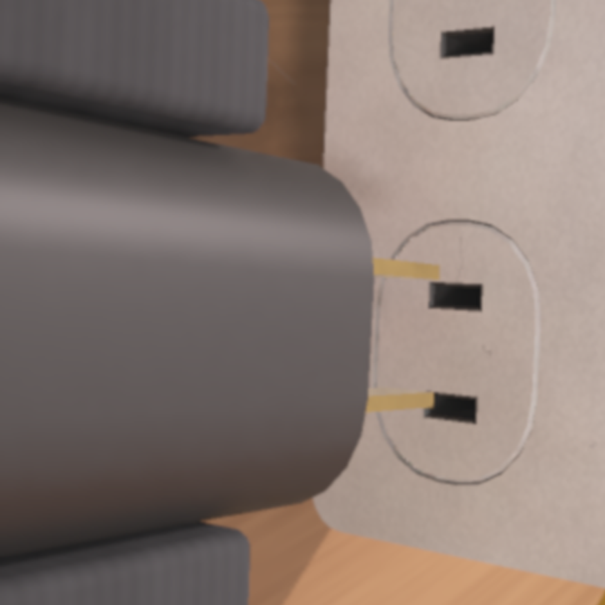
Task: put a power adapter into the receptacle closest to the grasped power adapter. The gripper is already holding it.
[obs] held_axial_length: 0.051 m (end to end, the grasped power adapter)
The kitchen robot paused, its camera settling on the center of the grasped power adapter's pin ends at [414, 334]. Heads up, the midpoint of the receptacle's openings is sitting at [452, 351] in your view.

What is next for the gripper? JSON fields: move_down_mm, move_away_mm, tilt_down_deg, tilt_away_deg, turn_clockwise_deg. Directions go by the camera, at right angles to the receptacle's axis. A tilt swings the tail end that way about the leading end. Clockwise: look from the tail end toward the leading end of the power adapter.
{"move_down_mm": 2.0, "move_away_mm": 5.2, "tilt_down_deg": 1, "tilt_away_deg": 1, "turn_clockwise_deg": 0}

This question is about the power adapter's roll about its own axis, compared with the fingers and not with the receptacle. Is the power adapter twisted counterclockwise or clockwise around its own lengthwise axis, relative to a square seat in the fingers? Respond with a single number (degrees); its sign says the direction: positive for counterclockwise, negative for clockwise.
0
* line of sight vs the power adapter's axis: 42 degrees
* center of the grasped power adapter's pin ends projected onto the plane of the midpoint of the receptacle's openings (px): [488, 333]
